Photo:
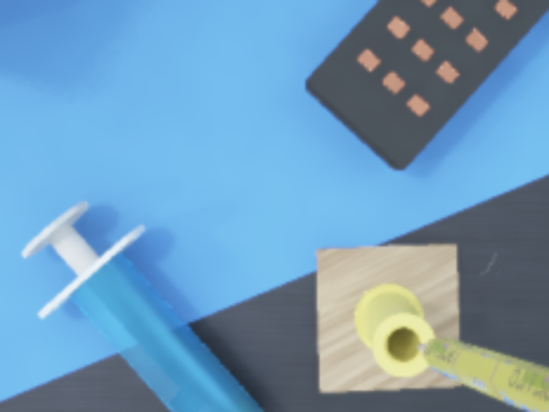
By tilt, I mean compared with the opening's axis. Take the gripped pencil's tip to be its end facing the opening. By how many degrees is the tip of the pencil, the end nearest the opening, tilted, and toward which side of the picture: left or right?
7.6° to the left

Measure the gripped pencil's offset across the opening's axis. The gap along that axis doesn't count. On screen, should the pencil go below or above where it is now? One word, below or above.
below

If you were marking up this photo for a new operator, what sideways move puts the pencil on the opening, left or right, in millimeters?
Left, 2.2 mm

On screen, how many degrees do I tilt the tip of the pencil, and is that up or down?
5.6°, up

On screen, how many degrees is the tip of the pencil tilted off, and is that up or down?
5.6°, down
